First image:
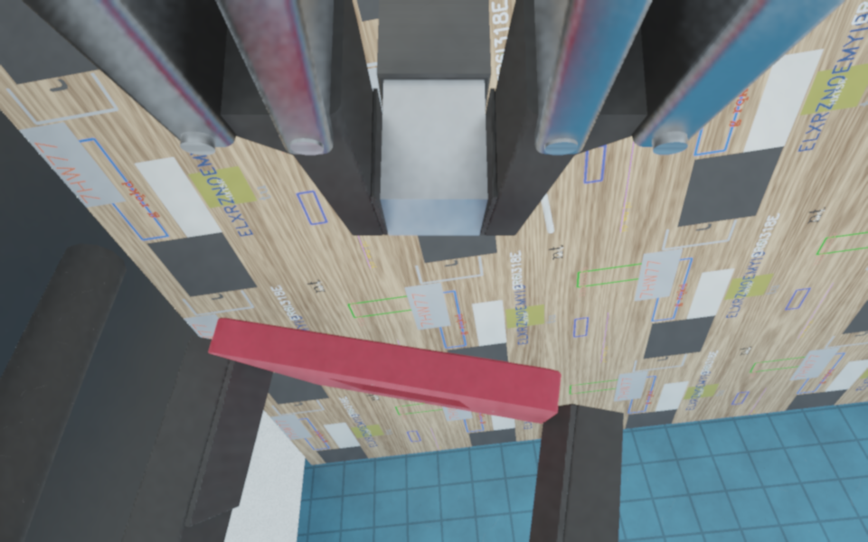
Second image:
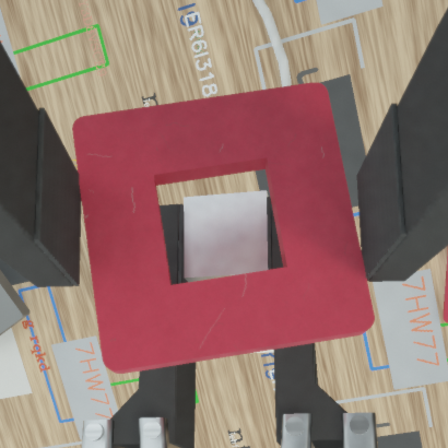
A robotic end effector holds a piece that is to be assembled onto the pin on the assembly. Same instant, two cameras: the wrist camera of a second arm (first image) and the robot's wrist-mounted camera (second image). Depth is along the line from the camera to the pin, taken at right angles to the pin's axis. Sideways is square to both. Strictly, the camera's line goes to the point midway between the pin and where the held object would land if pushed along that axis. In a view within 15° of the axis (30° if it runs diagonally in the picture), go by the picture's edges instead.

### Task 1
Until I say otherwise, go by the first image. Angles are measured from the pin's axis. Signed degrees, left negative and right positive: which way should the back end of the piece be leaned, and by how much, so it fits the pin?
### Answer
+10°
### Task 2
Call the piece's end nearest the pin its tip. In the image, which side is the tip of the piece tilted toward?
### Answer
Right
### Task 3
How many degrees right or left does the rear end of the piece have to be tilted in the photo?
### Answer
10° right.
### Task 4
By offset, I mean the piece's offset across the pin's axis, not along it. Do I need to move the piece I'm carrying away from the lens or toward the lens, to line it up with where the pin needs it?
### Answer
I need to move it away from the lens.
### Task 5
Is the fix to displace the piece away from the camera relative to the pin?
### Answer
Yes
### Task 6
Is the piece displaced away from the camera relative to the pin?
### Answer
No
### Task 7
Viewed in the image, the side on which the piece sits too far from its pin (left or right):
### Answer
Left
